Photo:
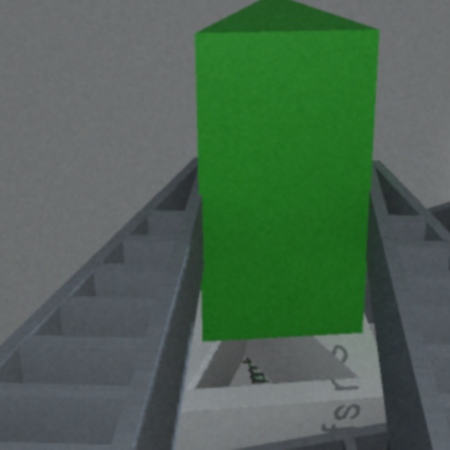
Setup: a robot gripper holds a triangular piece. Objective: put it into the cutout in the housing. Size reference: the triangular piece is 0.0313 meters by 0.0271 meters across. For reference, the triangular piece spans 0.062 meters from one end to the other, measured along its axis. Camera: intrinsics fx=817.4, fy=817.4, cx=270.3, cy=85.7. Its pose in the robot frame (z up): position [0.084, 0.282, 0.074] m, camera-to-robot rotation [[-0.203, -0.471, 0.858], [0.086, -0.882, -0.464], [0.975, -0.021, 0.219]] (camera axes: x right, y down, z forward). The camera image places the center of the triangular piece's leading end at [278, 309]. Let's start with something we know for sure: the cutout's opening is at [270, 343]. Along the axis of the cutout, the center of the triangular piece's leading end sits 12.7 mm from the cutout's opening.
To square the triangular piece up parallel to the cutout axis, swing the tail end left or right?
Right
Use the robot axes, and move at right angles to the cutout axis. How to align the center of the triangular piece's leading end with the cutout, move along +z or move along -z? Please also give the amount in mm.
+z, 0.3 mm
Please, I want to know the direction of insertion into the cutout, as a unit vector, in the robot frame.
[0.00, -1.00, -0.02]
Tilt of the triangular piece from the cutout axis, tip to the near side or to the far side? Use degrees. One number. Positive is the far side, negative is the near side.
-7
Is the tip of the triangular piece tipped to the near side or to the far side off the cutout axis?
Near side
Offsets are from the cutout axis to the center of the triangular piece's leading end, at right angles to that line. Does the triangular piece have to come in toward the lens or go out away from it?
out
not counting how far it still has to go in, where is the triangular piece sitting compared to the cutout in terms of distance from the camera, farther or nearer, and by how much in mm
nearer, 3.3 mm
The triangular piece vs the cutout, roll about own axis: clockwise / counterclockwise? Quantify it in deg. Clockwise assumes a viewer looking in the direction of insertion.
Clockwise, 5 degrees
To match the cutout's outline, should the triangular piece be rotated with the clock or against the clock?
against
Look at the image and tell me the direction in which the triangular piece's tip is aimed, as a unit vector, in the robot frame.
[-0.15, -0.99, 0.05]
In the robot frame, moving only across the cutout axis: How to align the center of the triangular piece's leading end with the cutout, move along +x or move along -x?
+x
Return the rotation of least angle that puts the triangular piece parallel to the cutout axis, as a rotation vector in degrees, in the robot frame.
[4, 0, 8]
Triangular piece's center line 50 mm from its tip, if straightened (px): [309, 95]
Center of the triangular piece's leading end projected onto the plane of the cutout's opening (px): [271, 355]
